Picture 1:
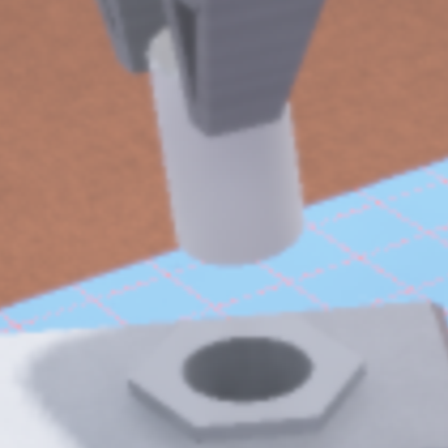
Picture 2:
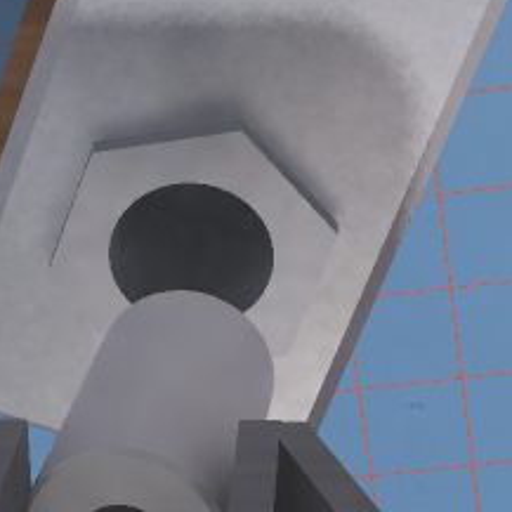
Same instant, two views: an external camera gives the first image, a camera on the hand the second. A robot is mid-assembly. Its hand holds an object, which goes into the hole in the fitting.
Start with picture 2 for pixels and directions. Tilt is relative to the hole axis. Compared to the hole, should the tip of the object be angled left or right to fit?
Left.

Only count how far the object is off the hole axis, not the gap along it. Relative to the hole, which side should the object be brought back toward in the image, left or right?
Left

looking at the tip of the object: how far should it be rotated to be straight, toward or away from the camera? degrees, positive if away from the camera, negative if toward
-7°
